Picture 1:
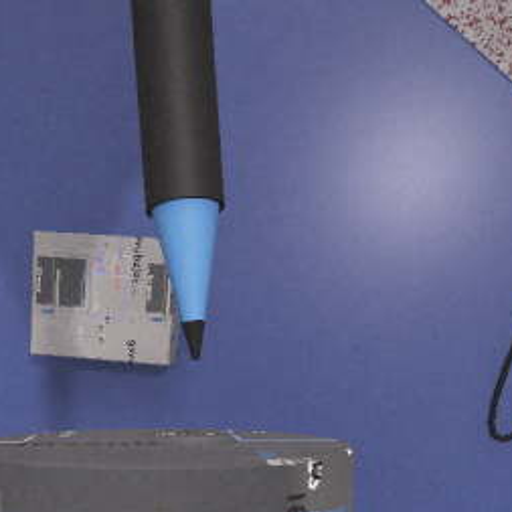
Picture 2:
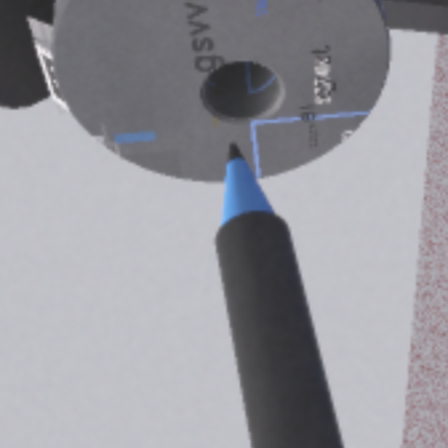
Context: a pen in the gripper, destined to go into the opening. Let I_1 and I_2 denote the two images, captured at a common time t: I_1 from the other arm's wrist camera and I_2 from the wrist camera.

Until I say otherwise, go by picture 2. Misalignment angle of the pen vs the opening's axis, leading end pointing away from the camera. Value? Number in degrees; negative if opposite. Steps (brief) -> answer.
If it were straight, the pen would be seen about 45° from end-on
It's seen about 41° from end-on
Its tail end leans 45 - 41 = 4° toward the camera, so its leading end points away from the camera
Answer: 4
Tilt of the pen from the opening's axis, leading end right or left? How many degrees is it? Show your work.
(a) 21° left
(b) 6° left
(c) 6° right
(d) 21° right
Leading end at [232, 145]
50 mm back along its center line: [292, 424]
If it were straight, that would be at [253, 446]
The difference has a component of 40.9 px right
At about 8.53 px/mm, that's 40.9 / 8.53 = 4.8 mm
Its tail end leans asin(4.8 / 50) = 6° that way, so its leading end points left
Answer: b
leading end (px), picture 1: [195, 359]
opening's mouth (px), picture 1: [193, 440]
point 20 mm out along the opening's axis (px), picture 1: [194, 290]
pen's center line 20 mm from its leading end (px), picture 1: [185, 205]
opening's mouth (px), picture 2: [242, 93]
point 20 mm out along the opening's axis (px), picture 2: [250, 188]
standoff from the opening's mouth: 10.9 mm
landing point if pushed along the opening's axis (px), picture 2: [229, 95]
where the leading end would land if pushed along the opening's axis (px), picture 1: [195, 441]
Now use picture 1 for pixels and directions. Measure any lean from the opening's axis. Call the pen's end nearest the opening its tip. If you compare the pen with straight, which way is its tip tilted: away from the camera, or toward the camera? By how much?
Toward the camera, 5 degrees
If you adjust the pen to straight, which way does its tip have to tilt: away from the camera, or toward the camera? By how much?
Away from the camera, 5 degrees
